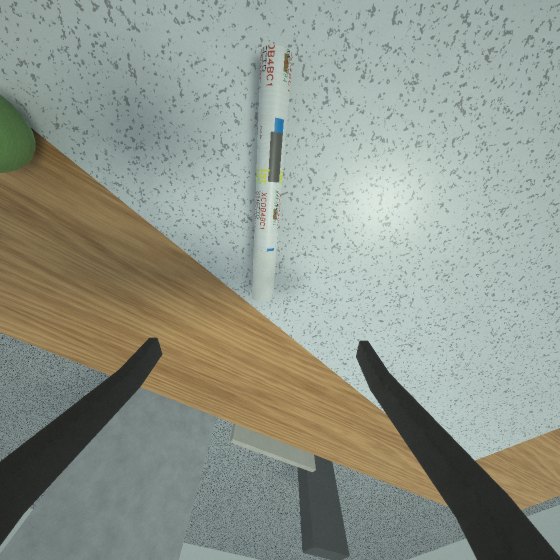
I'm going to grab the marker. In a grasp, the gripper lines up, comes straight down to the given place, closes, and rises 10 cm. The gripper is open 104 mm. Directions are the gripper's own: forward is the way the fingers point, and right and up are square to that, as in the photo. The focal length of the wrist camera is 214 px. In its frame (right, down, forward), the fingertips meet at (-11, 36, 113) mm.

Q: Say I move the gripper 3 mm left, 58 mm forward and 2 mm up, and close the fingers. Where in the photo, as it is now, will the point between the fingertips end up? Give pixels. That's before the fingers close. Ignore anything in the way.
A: (262, 291)

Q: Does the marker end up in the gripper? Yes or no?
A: Yes
